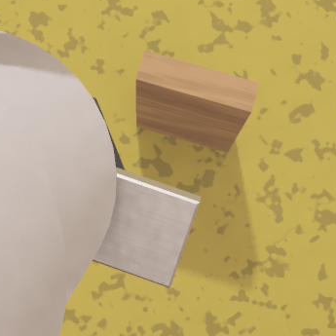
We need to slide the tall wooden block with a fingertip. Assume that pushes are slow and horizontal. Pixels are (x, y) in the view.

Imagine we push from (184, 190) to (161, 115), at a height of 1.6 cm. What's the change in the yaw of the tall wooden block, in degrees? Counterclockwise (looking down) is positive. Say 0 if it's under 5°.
-23
